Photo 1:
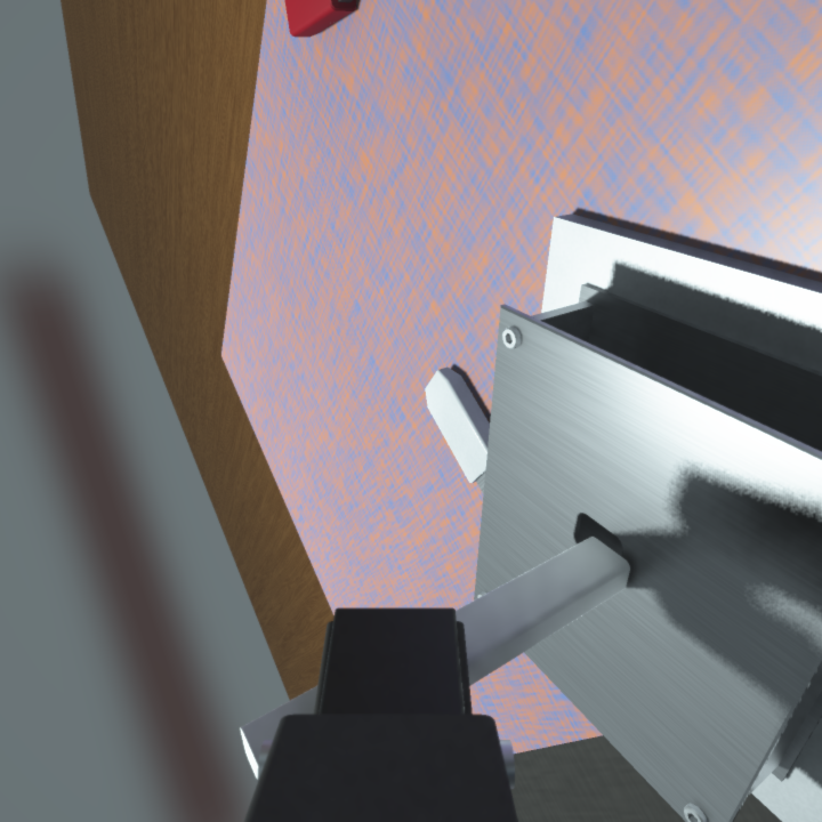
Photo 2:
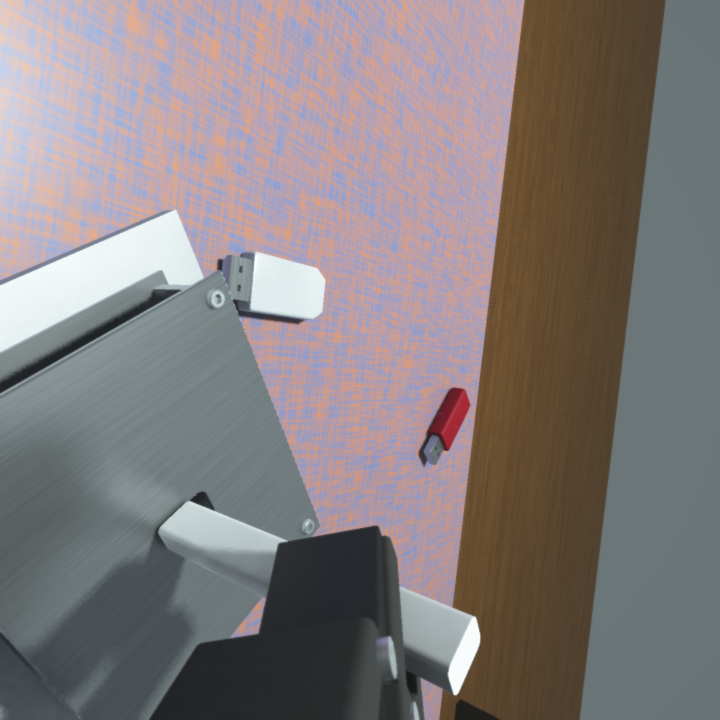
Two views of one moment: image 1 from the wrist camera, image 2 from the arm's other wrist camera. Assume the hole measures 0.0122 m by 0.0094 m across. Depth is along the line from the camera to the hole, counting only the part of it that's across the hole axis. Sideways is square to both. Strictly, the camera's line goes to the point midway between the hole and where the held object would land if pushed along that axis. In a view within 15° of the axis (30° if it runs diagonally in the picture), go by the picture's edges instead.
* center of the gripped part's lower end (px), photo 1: (607, 562)
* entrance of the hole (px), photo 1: (596, 542)
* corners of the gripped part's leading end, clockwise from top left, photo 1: (590, 533), (631, 564), (624, 592), (584, 561)
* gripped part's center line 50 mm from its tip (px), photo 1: (404, 680)
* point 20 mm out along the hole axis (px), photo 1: (526, 581)
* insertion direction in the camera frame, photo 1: [0.83, -0.28, 0.48]
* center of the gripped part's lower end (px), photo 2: (180, 525)
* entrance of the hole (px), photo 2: (193, 517)
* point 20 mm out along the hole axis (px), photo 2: (246, 541)
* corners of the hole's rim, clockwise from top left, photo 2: (166, 522), (203, 488), (217, 513), (182, 548)
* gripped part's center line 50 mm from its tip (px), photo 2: (339, 597)
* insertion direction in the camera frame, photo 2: [-0.81, -0.10, 0.58]
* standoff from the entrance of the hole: 1.0 mm
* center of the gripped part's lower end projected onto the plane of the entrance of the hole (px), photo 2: (177, 524)
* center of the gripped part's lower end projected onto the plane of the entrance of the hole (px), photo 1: (610, 560)
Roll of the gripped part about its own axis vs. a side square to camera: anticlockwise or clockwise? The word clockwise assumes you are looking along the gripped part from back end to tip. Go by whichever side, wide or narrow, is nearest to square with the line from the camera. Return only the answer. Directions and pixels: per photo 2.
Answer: clockwise
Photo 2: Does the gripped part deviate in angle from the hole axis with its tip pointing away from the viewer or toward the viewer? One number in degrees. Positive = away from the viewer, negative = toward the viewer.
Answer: 0
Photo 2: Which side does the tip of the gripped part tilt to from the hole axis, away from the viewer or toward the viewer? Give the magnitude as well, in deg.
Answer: 0°
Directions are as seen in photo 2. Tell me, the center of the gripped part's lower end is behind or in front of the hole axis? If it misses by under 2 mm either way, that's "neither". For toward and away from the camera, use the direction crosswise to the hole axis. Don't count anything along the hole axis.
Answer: in front
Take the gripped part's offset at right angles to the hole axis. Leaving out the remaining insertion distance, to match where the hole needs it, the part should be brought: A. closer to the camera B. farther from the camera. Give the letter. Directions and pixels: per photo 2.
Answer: B
